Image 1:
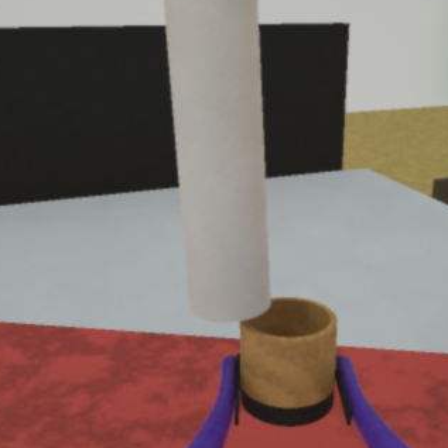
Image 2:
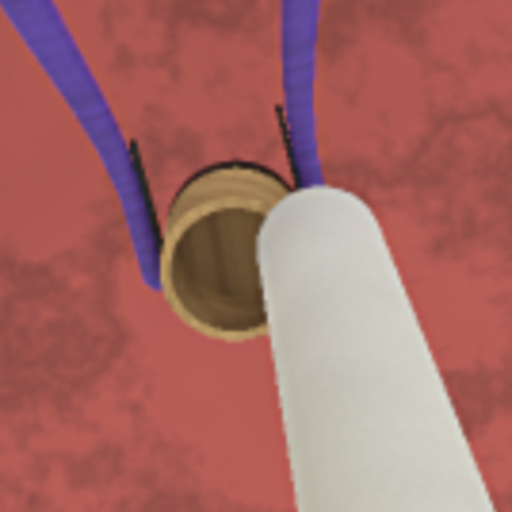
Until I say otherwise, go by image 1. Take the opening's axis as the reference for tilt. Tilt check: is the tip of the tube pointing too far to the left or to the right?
right
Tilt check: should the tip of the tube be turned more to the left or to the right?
left
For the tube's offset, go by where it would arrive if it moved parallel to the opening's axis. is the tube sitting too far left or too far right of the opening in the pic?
too far left
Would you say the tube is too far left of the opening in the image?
Yes
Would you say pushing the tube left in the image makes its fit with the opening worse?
Yes
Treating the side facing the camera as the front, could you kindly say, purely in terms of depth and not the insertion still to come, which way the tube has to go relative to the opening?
Toward the back
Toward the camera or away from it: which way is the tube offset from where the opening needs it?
Toward
